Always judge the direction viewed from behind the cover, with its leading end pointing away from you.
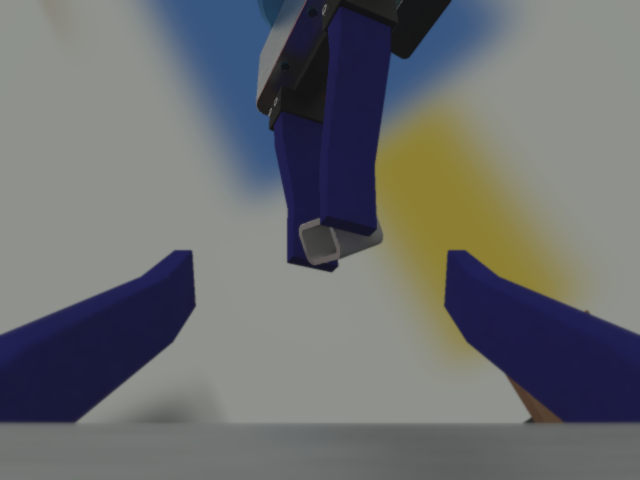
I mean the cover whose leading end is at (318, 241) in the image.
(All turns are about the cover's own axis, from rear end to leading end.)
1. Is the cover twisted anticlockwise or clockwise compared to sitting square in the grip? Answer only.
Anticlockwise
